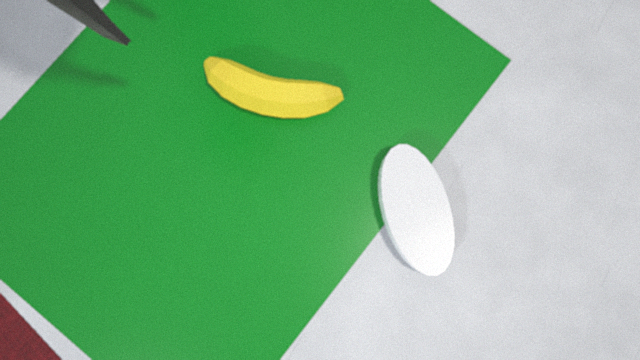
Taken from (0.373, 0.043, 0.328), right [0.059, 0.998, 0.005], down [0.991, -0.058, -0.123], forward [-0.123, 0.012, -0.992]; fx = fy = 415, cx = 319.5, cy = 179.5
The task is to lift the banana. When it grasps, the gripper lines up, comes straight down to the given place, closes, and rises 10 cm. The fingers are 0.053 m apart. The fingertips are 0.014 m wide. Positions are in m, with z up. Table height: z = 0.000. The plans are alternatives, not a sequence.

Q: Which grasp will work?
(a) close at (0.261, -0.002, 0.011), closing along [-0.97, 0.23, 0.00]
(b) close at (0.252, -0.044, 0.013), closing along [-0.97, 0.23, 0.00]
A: (a)
